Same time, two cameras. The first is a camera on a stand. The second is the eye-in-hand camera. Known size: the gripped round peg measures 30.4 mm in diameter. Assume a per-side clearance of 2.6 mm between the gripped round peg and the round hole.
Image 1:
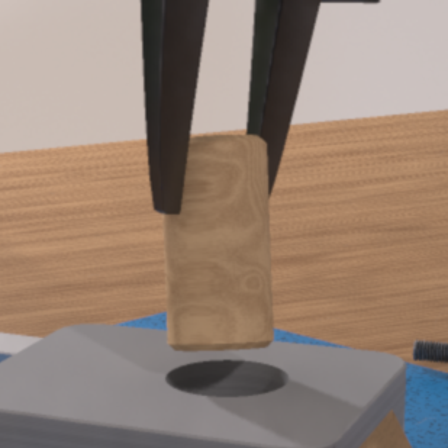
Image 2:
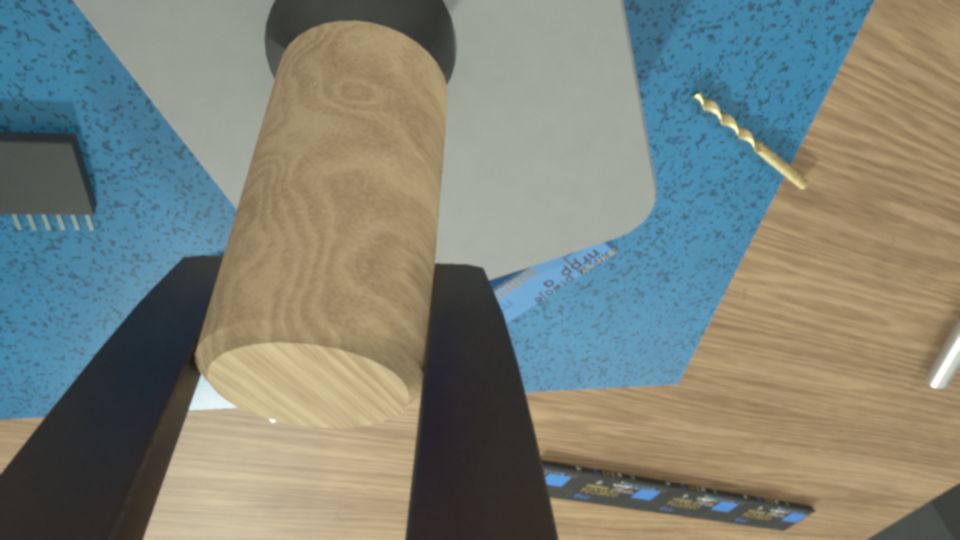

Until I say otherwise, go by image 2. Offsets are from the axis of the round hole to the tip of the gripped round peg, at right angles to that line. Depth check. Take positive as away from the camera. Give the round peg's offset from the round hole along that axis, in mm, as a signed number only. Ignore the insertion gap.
+2.2
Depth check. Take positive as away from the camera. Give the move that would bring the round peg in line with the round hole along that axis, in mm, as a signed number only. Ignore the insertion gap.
-2.2
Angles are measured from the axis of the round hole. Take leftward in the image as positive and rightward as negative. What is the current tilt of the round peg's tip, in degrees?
-9°
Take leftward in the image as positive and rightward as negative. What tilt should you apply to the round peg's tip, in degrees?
9°
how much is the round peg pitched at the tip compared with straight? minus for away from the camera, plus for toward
+11°
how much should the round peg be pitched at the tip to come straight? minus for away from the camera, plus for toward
-11°
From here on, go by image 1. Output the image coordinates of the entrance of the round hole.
(226, 377)
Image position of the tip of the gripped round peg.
(220, 348)
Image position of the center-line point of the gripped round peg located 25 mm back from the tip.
(217, 262)
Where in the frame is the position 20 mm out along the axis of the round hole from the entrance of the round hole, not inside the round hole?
(226, 311)
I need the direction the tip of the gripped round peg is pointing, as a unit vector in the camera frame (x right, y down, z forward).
[0.04, 1.00, 0.03]
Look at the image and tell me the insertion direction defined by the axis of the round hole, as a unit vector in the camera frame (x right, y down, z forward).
[0.05, 0.96, 0.28]
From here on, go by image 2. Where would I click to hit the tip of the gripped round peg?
(365, 85)
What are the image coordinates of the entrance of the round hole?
(363, 51)
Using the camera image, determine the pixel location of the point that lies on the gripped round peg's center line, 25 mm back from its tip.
(346, 190)
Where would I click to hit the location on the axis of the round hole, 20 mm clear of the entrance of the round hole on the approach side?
(366, 109)
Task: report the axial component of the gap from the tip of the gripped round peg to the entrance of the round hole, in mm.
8.4
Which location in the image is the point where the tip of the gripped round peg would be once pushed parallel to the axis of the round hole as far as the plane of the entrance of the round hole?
(364, 62)
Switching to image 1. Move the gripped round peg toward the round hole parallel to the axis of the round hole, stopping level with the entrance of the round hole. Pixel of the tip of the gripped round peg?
(220, 376)
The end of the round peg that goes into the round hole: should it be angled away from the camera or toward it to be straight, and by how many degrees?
Away from the camera, 14°
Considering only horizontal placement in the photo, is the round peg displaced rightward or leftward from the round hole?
It's displaced leftward.
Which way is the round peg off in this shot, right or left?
It's off to the left.
